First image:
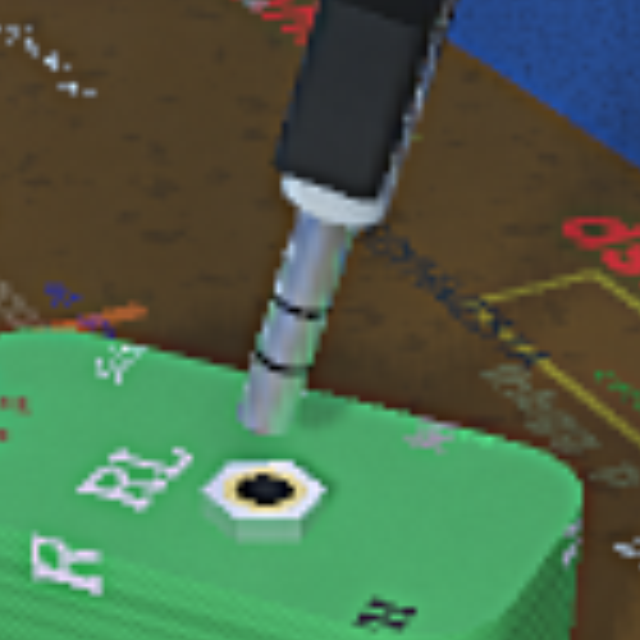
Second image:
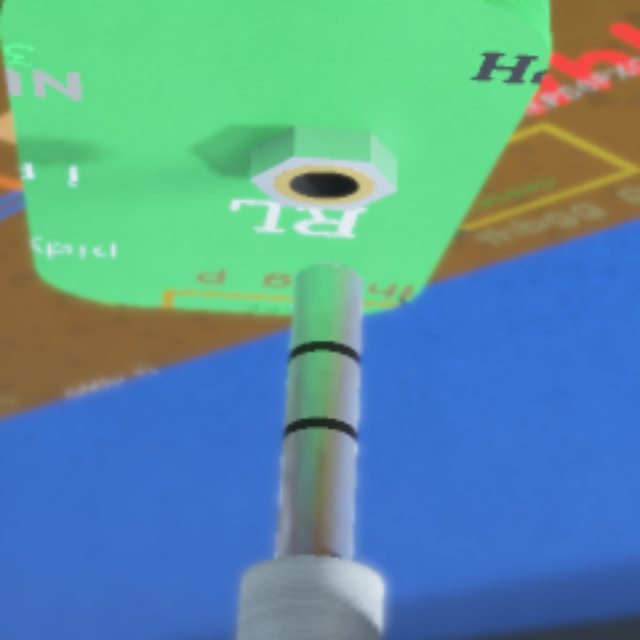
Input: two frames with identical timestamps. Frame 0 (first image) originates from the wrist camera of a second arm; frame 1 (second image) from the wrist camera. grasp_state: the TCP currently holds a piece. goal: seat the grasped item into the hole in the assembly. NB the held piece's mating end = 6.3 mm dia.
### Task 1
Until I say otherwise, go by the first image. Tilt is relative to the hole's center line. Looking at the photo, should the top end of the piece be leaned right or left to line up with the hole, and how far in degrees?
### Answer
Left, 14°
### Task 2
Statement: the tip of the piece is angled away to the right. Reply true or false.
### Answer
false
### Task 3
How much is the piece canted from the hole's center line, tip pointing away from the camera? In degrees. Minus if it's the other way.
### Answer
3
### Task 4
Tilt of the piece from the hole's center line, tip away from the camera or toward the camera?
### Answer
away
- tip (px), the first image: (261, 424)
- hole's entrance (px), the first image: (264, 490)
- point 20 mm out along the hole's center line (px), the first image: (269, 334)
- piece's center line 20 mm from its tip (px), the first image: (309, 275)
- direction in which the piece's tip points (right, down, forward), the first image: [-0.22, 0.77, 0.60]
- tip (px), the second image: (329, 274)
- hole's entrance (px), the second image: (324, 185)
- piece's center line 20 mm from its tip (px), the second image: (318, 471)
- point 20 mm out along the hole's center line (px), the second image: (319, 391)
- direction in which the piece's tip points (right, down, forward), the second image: [0.00, -0.83, 0.56]
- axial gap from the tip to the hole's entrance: 8.8 mm
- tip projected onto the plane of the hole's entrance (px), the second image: (331, 186)
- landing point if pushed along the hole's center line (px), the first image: (259, 492)
